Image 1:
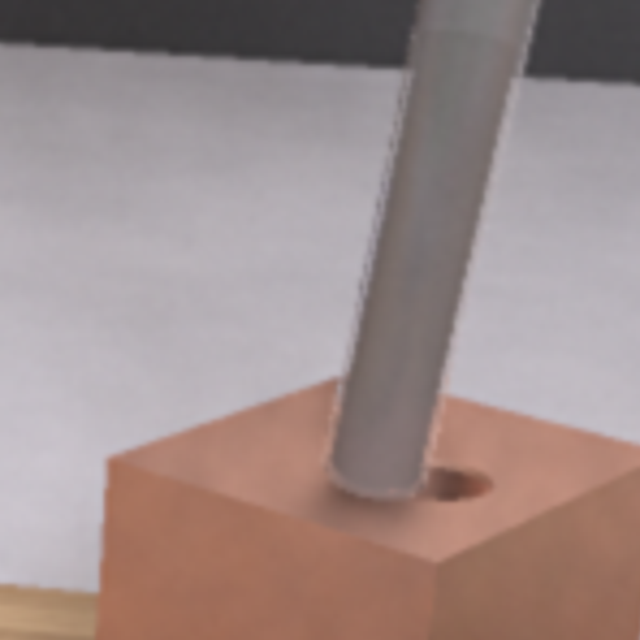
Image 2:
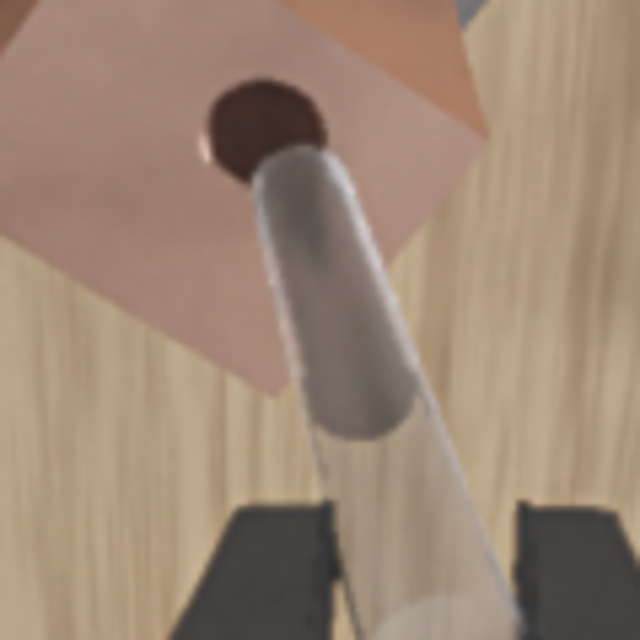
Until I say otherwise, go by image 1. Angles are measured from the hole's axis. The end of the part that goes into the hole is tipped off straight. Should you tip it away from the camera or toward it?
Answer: toward

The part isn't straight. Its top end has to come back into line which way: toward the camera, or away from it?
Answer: away

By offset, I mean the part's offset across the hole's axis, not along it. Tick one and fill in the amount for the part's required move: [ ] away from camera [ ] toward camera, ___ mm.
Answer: Away from camera, 5.0 mm

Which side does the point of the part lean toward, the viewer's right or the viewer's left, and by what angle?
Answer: The viewer's left, 5.9°

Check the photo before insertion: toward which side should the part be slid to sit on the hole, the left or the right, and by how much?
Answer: The right, 6.3 mm
